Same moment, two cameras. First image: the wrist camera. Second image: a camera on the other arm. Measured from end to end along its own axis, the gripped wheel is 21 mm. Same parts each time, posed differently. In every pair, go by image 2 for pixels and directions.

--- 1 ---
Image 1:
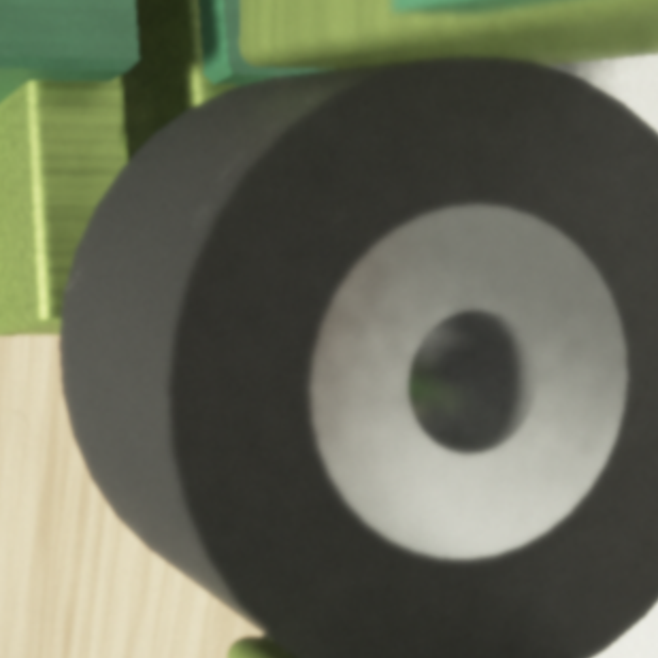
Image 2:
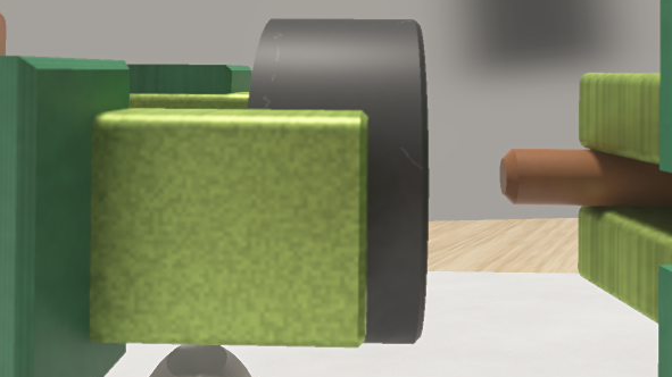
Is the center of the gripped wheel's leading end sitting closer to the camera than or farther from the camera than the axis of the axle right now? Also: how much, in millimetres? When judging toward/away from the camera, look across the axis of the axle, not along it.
0.0 mm
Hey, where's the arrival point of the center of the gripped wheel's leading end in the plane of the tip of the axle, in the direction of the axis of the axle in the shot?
(503, 176)
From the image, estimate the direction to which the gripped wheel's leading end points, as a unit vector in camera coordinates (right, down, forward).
[1.00, 0.01, -0.02]

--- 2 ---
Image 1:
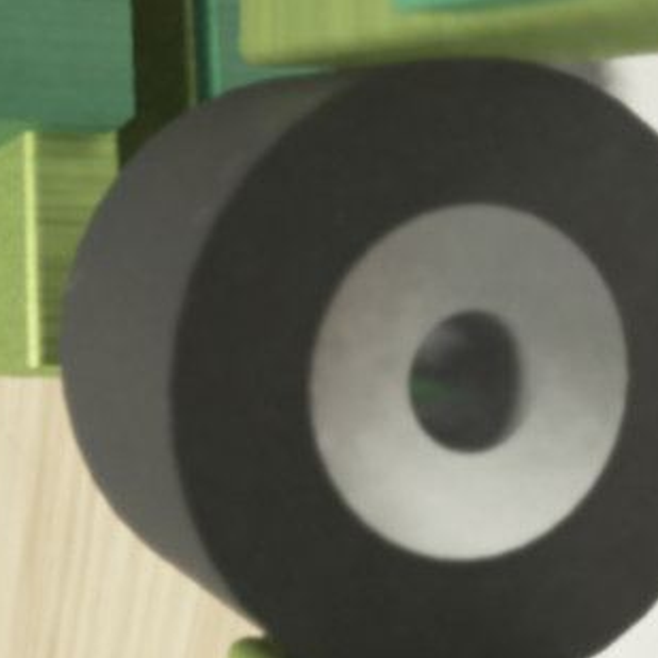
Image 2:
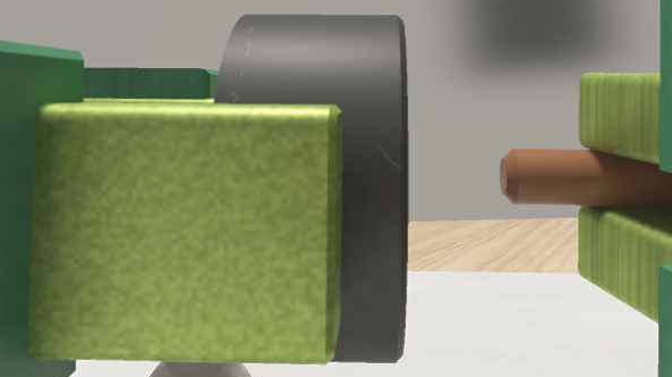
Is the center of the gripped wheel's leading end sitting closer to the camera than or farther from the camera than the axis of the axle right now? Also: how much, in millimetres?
5.8 mm closer
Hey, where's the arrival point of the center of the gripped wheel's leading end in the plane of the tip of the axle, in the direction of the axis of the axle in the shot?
(511, 182)
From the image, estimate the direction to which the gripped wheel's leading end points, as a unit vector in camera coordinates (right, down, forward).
[1.00, 0.01, -0.02]

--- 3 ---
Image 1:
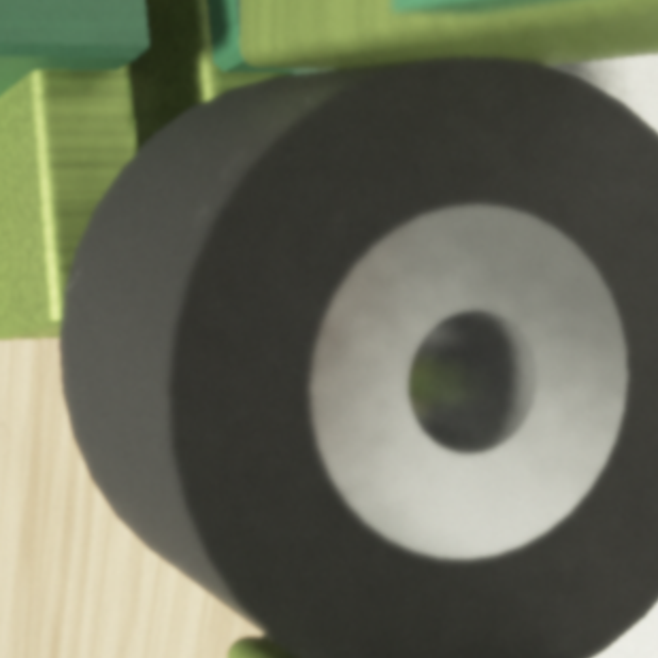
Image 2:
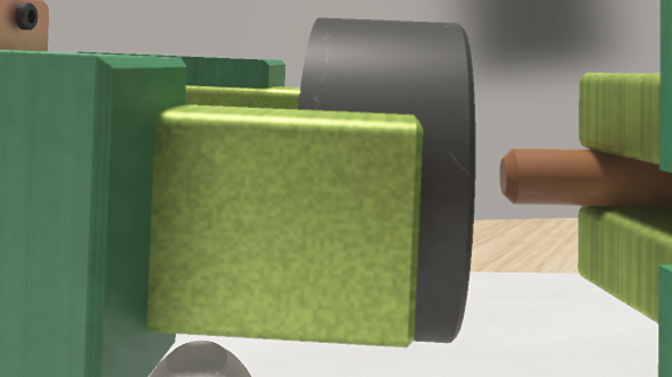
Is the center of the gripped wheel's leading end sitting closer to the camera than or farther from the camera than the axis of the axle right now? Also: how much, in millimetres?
1.4 mm farther
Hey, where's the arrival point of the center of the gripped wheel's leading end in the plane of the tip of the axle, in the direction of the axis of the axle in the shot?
(501, 177)
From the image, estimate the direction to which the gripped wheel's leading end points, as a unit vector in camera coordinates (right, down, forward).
[1.00, 0.04, -0.04]

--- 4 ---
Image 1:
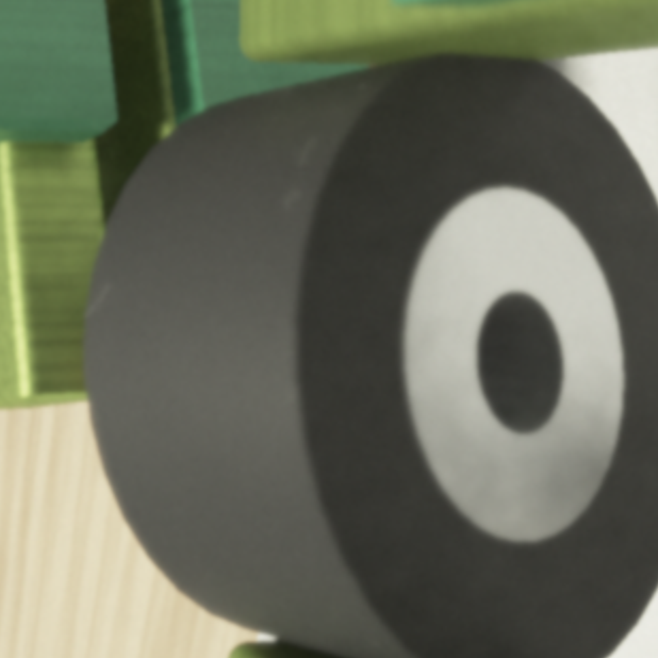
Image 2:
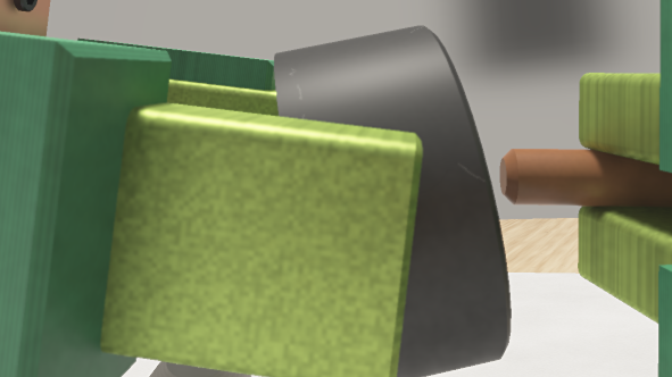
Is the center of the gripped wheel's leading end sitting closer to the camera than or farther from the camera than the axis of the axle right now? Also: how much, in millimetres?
3.9 mm closer
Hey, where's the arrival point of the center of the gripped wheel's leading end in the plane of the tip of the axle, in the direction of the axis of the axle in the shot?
(508, 184)
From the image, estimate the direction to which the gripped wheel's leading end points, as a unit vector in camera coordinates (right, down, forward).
[0.98, -0.19, 0.07]

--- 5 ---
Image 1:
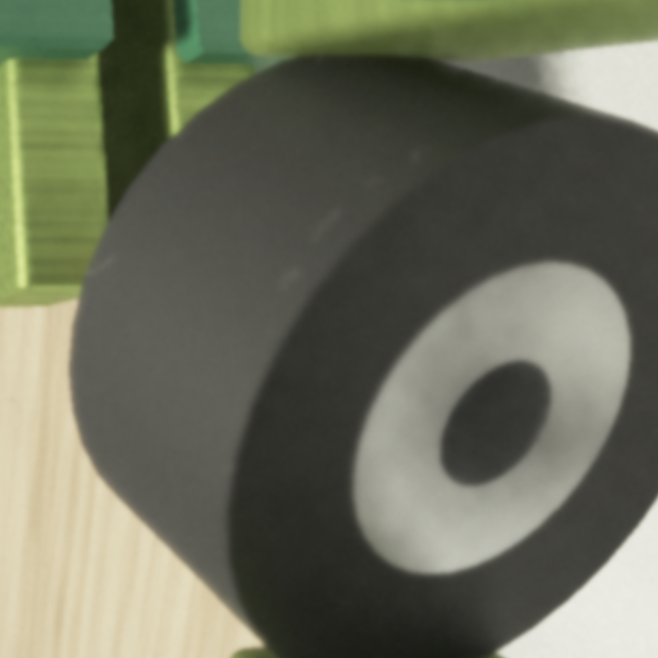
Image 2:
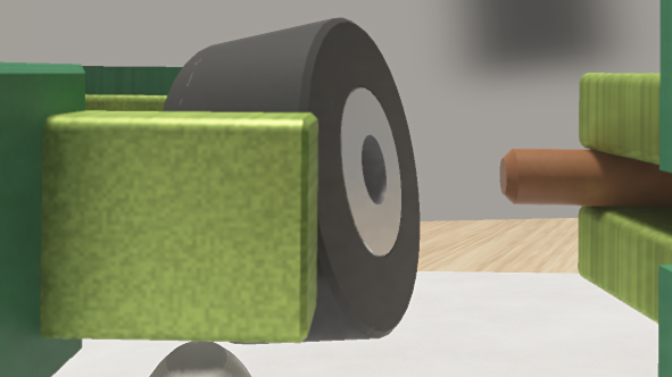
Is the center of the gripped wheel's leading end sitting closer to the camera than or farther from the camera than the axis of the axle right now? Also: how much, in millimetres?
0.5 mm closer
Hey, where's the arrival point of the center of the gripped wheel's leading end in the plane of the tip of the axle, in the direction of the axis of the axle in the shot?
(503, 171)
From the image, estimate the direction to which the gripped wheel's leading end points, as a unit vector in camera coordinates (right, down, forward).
[0.93, -0.18, -0.33]
